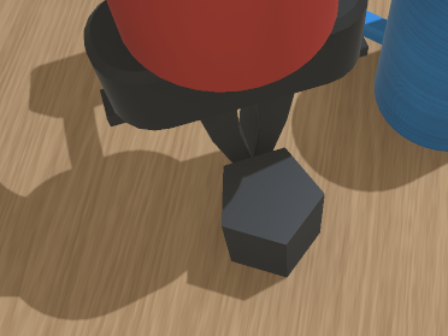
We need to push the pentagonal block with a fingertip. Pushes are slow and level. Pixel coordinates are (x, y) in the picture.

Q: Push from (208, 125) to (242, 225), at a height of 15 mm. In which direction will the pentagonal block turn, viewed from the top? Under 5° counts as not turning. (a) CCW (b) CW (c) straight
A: a

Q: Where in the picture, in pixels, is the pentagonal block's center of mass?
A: (269, 215)

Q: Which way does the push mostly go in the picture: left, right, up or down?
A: down
